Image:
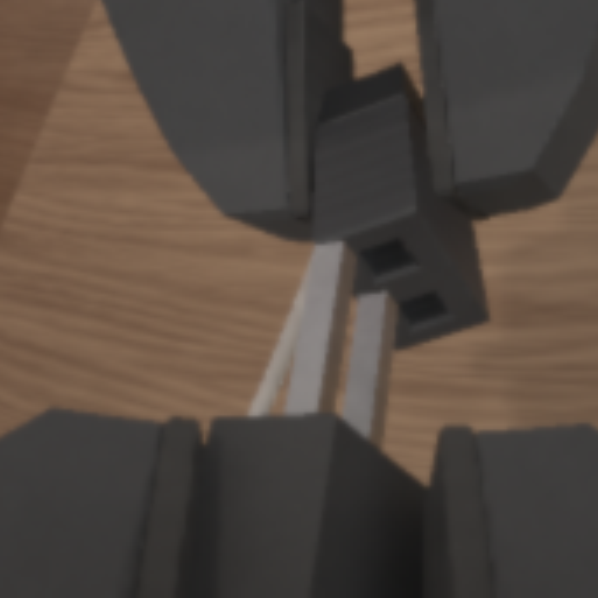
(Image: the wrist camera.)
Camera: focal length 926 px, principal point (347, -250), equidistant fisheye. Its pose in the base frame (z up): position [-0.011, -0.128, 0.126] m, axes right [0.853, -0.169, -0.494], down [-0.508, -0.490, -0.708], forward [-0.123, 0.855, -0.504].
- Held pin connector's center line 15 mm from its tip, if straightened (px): (360, 428)
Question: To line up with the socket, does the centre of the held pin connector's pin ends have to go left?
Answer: No
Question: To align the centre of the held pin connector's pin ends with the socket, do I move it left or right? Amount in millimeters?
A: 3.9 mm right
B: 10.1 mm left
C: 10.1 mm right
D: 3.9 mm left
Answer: A
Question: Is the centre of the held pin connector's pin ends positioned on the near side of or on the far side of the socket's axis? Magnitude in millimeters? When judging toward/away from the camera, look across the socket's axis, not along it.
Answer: 9.2 mm to the near side
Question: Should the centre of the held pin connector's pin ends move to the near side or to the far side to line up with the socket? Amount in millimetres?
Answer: 9.2 mm to the far side
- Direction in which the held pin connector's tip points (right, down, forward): [0.12, -0.44, 0.89]
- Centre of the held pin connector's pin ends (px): (357, 277)
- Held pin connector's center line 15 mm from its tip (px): (333, 447)
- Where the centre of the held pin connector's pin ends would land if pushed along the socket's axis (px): (356, 219)
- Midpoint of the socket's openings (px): (405, 287)
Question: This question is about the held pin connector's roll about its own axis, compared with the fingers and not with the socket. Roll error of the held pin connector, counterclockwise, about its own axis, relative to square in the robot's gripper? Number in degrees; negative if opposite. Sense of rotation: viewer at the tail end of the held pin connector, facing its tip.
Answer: 27
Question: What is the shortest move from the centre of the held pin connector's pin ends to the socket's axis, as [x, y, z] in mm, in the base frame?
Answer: [-0.9, -3.1, -9.5]
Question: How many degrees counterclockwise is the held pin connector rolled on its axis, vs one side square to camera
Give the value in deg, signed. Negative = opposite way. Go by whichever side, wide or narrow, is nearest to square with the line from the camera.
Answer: 29
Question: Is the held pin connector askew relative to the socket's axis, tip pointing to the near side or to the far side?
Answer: Near side
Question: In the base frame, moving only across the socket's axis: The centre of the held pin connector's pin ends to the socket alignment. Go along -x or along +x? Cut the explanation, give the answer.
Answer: -x
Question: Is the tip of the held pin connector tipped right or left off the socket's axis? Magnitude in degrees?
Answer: 8° right
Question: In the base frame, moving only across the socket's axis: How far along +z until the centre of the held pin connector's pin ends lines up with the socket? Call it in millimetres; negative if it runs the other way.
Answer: -9.5
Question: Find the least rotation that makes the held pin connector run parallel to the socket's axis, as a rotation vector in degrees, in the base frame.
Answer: [-7, 4, 12]
